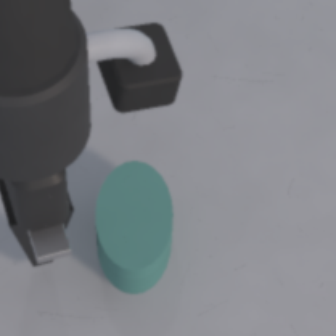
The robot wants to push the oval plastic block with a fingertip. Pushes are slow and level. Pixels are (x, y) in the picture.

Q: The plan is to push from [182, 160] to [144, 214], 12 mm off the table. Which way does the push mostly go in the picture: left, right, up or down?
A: down

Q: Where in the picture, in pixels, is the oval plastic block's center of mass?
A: [134, 227]

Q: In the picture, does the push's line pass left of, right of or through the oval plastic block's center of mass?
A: Through it

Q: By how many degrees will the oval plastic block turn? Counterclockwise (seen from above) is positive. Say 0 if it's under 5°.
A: 0
